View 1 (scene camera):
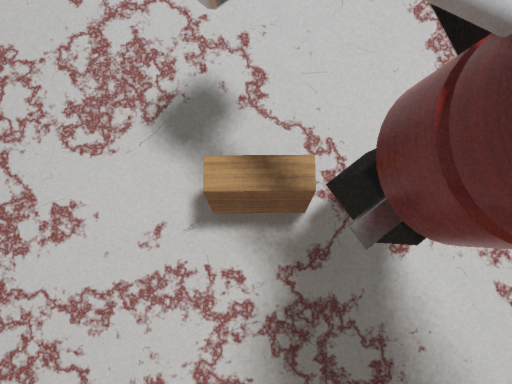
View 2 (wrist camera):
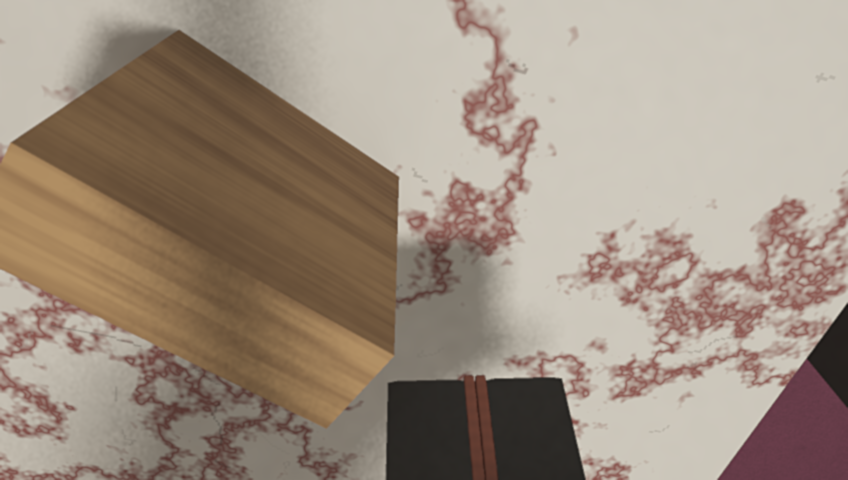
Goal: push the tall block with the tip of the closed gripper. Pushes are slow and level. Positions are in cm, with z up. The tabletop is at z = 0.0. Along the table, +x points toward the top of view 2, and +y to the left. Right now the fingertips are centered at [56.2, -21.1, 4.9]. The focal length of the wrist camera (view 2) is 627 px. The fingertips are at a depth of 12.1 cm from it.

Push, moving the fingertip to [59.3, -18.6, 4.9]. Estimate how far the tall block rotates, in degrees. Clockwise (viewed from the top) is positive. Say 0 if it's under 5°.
-9

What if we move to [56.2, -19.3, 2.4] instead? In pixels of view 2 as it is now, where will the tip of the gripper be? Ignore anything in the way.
[381, 328]
